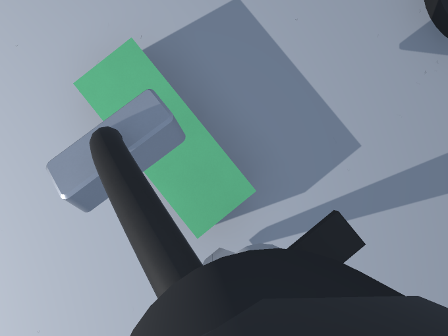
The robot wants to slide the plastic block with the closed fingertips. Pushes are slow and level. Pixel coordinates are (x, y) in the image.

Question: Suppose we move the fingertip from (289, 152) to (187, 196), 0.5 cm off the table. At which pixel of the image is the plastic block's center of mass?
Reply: (165, 139)

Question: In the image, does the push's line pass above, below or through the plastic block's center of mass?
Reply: Below it

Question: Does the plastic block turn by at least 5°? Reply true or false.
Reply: true
